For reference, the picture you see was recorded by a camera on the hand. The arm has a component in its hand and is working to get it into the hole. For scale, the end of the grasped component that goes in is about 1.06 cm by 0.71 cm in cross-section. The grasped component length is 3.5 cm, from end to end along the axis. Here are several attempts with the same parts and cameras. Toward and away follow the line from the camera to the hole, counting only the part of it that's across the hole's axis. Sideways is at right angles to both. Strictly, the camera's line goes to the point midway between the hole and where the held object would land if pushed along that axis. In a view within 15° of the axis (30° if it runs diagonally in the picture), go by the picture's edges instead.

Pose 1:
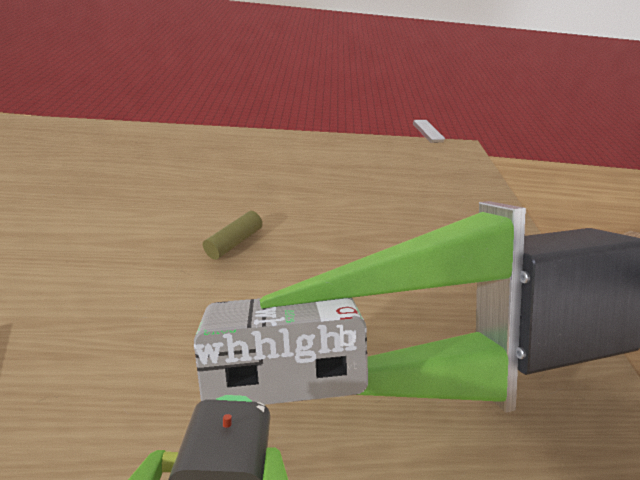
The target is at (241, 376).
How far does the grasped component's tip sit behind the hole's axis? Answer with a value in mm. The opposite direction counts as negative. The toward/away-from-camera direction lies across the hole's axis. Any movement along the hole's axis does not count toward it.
-2
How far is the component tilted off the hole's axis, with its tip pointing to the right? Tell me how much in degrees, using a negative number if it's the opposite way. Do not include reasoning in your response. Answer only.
3.0
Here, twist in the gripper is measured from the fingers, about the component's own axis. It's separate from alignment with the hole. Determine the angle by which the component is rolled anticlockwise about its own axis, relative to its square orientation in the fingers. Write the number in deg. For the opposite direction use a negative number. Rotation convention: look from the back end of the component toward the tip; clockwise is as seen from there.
-4.7
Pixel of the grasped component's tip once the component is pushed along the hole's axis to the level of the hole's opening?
(239, 370)
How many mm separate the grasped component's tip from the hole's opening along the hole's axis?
19 mm

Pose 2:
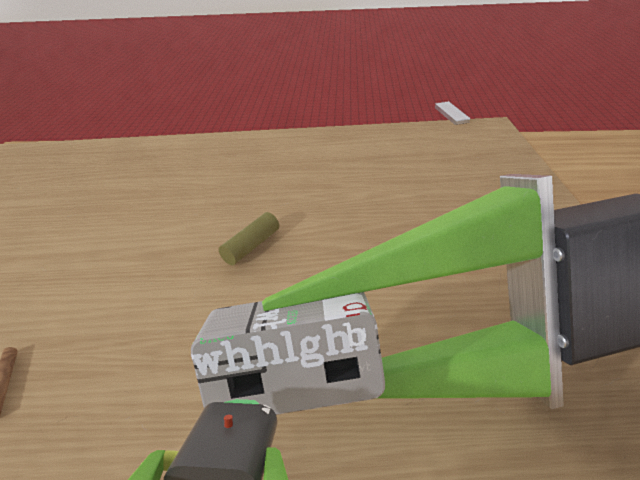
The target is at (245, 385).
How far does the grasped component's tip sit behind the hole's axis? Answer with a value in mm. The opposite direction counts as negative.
2
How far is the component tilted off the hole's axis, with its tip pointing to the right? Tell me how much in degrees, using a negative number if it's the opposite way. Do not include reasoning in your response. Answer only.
6.2
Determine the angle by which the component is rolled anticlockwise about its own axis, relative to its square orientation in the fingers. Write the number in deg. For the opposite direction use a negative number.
-0.1
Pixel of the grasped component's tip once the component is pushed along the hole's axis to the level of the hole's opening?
(248, 392)
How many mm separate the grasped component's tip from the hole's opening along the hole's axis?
8 mm

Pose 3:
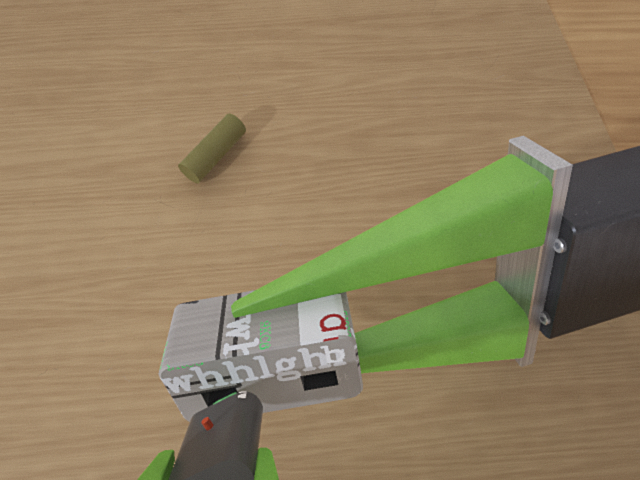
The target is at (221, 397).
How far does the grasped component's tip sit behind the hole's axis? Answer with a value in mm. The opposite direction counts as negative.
-3
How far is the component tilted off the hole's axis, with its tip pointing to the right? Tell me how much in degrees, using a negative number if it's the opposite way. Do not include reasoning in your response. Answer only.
5.5
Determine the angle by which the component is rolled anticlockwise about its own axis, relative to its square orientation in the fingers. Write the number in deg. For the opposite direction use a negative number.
27.7
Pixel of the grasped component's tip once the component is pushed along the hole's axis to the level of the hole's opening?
(231, 391)
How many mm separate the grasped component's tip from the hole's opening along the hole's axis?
4 mm

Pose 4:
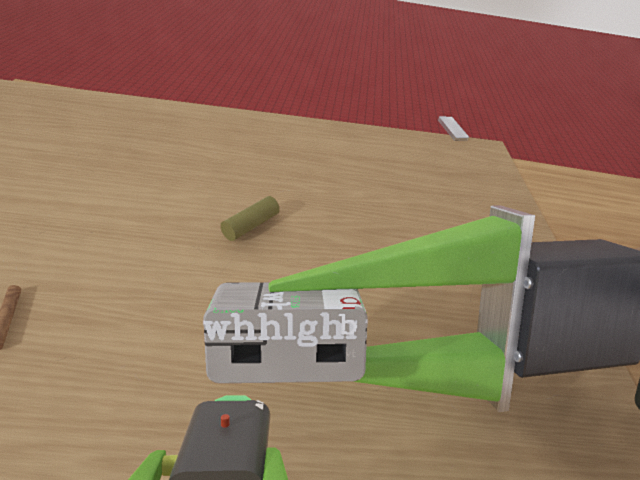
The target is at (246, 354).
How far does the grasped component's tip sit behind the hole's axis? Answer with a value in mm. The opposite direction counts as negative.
0
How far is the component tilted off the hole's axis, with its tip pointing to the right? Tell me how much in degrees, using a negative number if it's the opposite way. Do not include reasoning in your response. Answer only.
0.0
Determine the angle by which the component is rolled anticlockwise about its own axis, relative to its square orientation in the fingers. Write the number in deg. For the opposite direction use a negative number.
0.0
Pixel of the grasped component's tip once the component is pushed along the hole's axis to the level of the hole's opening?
(246, 354)
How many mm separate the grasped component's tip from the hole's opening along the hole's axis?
29 mm

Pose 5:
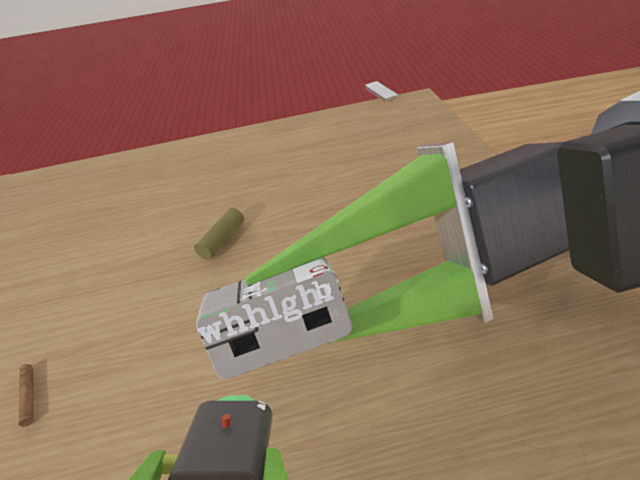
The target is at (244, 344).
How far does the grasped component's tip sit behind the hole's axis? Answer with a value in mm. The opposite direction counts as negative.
-4
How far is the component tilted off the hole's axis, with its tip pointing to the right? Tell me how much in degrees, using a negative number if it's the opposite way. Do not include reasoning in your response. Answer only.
7.8
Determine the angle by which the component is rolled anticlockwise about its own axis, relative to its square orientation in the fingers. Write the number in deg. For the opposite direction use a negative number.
0.0
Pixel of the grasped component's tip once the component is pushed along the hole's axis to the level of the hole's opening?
(241, 336)
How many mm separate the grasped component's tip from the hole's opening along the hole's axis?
46 mm

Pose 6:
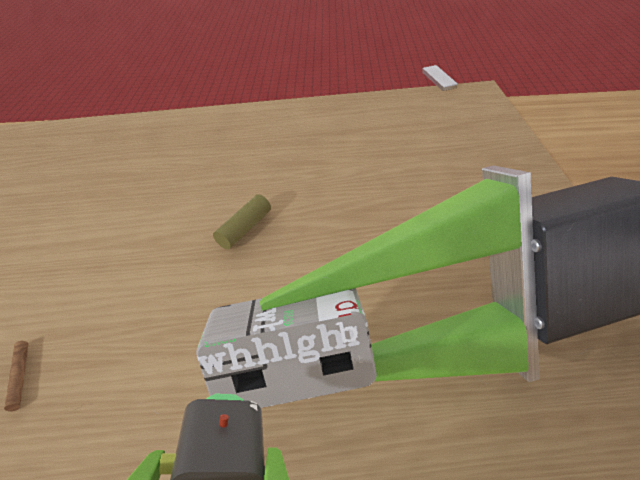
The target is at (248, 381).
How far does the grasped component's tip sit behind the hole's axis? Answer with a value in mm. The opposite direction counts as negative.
-6
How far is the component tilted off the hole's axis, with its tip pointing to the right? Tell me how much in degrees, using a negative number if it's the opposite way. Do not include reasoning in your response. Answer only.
-5.2
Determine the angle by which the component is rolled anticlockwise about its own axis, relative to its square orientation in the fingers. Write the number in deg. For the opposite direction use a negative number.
-8.2
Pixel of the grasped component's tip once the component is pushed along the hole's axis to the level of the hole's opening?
(232, 363)
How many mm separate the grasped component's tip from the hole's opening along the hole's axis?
19 mm

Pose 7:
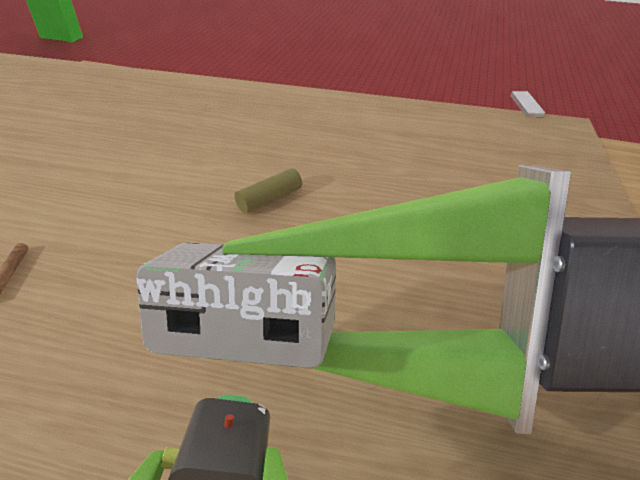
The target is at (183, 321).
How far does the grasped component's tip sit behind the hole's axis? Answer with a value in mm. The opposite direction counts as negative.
6
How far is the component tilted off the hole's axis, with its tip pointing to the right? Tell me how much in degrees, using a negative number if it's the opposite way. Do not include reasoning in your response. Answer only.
-9.5
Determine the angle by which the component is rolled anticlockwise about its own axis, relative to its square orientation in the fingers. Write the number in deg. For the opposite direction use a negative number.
-9.2
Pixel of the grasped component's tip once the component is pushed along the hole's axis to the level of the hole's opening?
(242, 389)
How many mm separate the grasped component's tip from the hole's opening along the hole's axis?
6 mm

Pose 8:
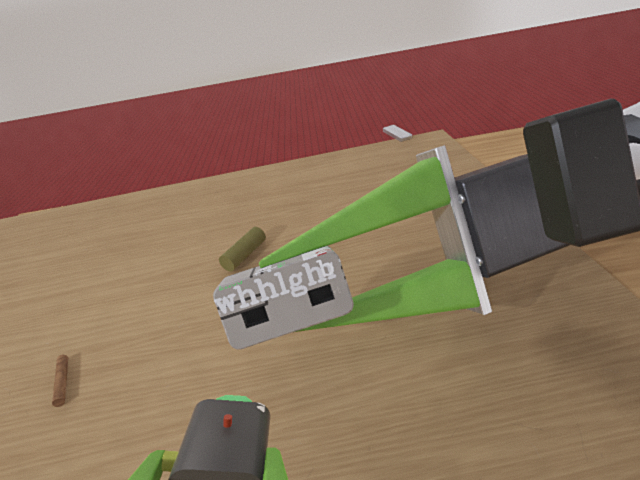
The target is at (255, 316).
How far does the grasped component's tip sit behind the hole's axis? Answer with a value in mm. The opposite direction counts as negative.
9
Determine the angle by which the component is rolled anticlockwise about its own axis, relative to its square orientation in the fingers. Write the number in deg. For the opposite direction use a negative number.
-5.7
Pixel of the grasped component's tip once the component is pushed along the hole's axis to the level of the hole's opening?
(251, 336)
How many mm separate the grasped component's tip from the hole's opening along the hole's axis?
Hard to tell from nearly end-on: probably 49 to 71 mm. A look from the side would settle it.
